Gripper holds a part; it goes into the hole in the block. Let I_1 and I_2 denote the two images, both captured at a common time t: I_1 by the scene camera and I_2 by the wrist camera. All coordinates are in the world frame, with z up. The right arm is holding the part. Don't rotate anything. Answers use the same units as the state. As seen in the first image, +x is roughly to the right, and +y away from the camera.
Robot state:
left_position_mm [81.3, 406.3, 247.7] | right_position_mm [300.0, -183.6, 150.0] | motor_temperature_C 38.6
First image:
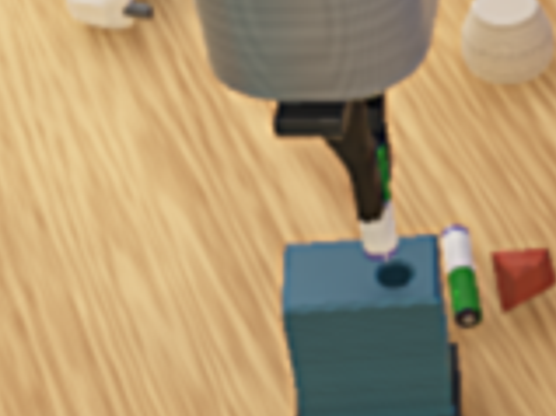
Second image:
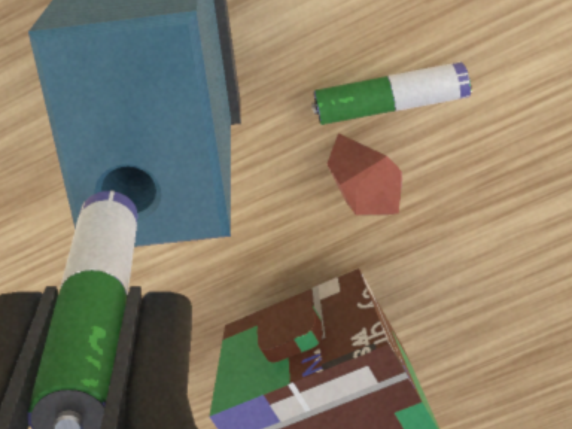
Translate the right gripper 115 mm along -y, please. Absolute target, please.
[300.0, -298.6, 150.0]
